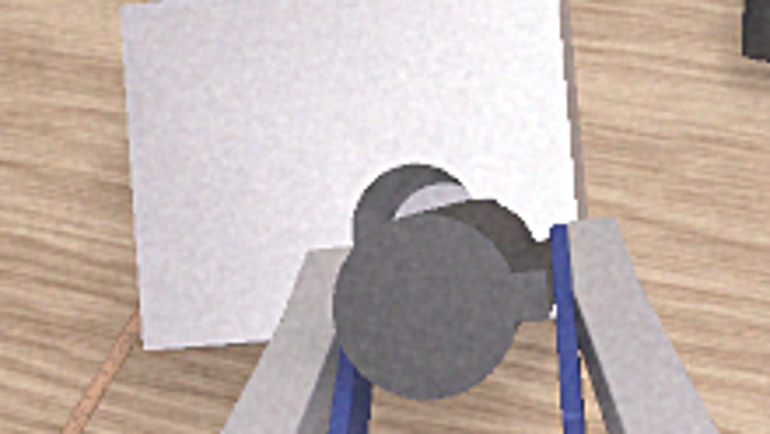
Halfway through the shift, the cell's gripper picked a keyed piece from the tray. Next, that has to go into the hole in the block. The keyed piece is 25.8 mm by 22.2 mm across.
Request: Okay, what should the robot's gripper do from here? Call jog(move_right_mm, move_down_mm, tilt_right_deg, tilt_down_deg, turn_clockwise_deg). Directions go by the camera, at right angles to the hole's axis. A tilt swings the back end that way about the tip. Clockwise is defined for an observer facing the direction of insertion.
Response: jog(-15.4, -8.1, -3, -7, 1)
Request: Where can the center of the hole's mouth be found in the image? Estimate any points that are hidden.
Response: [415, 228]
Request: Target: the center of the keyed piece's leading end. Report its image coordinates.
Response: [476, 262]
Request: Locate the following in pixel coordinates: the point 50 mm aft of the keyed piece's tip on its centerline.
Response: [448, 286]
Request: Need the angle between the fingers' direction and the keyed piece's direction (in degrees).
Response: 31°
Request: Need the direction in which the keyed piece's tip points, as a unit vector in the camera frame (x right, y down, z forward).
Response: [0.12, -0.07, 0.99]
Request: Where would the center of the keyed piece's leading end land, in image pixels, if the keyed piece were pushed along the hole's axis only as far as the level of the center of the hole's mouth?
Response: [493, 269]
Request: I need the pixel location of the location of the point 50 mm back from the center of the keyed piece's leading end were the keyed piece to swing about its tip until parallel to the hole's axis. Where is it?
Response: [428, 245]
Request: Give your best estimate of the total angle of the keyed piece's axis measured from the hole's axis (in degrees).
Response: 7°
